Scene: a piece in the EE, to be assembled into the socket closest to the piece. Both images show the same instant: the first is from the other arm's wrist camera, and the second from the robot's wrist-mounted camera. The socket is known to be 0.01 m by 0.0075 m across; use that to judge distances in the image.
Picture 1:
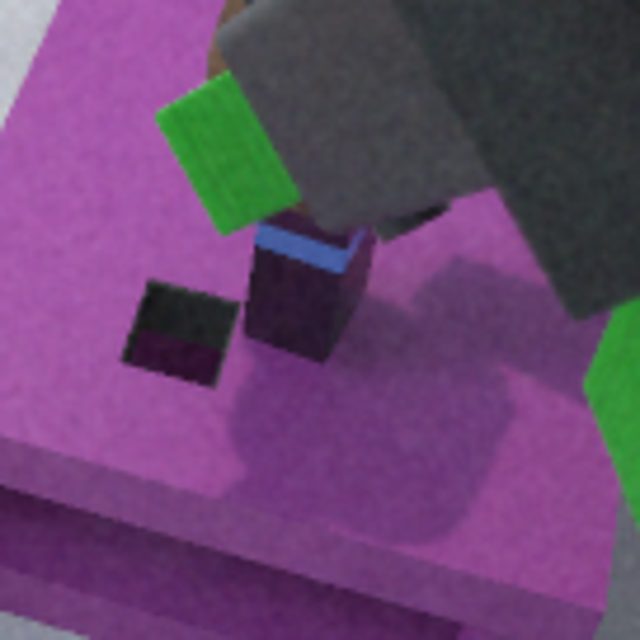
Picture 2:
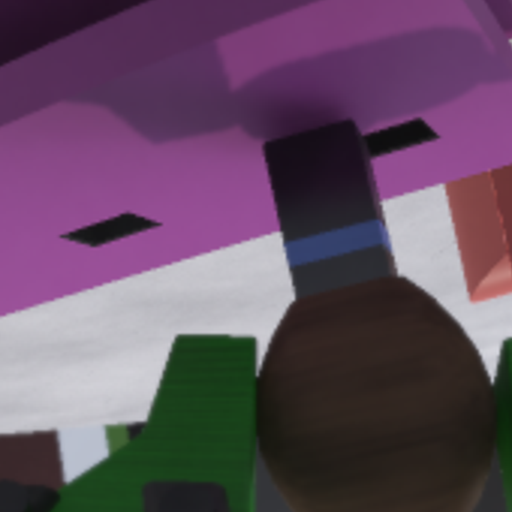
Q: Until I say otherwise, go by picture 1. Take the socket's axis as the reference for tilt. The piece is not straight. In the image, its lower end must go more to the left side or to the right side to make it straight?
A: left
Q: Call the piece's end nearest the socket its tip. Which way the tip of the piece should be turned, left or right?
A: It should be turned to the left.
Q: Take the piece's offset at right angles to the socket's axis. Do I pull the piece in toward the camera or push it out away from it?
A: Pull it in toward the camera, 4.7 mm.
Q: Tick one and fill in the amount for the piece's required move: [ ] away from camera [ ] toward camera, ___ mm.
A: Toward camera, 4.7 mm
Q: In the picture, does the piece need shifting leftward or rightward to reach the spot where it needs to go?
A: It needs shifting leftward.
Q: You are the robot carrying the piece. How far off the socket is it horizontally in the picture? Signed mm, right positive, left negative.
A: +9.3 mm
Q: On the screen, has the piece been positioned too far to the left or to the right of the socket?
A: It has been positioned too far to the right.
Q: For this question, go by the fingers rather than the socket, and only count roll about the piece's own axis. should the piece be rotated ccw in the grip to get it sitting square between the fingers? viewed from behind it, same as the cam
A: no
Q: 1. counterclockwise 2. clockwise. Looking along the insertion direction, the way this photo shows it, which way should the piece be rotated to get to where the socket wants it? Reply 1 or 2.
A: 1
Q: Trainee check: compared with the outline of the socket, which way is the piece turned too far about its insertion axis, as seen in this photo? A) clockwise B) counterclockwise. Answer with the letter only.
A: A
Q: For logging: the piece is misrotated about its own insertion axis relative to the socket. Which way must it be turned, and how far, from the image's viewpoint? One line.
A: counterclockwise 10 degrees
